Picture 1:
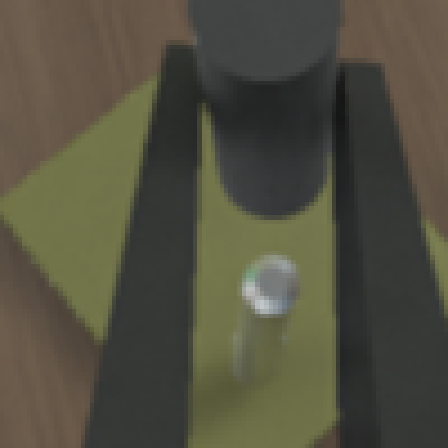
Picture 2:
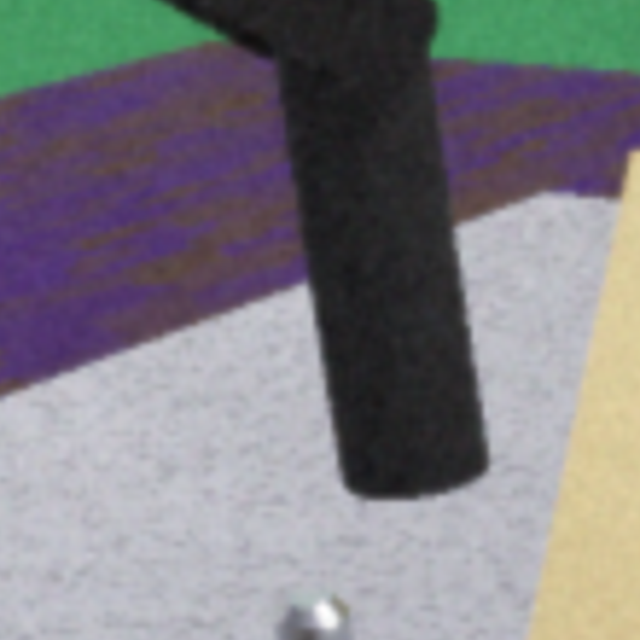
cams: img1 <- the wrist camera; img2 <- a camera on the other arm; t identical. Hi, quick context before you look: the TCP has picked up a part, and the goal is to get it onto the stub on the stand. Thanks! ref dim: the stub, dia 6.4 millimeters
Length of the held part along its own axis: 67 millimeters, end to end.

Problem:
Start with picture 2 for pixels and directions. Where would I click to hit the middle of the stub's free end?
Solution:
[309, 598]

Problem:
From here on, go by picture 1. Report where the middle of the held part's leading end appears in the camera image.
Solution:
[273, 163]

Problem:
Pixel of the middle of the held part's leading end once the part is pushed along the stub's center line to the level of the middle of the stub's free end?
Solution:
[270, 177]

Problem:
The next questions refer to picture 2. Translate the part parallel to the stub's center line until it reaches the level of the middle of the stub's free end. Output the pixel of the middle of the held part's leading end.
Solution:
[425, 557]

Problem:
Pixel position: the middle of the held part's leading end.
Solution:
[417, 476]

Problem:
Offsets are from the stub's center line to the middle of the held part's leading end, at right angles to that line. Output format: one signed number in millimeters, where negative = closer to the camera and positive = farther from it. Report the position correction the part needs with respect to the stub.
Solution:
-6.4

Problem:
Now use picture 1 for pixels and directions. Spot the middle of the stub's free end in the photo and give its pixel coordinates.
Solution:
[272, 282]

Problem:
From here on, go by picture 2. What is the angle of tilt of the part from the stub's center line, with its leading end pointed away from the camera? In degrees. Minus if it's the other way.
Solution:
-1

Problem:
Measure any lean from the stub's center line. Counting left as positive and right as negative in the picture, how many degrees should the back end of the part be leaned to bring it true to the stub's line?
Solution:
-3°

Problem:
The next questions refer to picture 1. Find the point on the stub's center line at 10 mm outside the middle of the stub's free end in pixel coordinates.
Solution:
[276, 266]

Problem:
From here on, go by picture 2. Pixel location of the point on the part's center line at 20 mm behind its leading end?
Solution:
[379, 242]

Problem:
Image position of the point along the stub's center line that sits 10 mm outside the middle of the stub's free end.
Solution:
[295, 481]

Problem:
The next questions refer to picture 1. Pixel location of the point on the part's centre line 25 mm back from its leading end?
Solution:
[271, 115]
